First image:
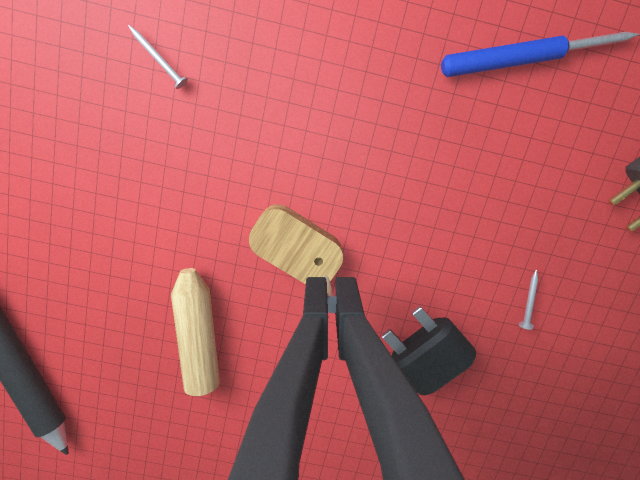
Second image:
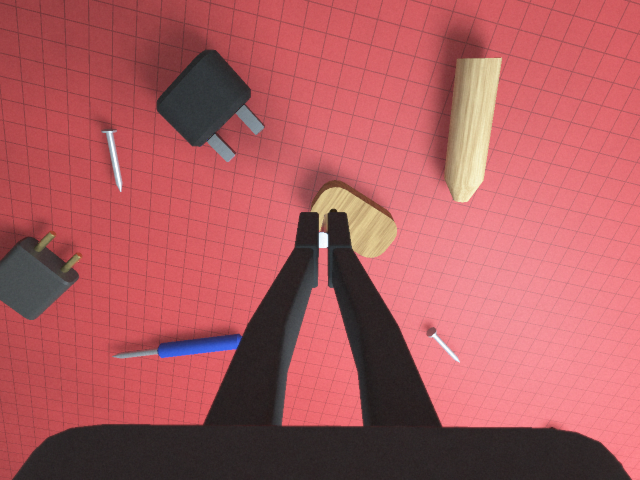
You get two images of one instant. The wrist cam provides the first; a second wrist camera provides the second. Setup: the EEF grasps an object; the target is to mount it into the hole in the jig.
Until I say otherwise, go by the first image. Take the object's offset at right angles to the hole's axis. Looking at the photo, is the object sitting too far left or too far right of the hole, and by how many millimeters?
Too far right, 3.0 mm
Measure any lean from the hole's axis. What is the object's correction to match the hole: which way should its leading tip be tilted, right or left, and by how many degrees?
Right, 5 degrees
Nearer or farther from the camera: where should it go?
nearer
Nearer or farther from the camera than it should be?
farther
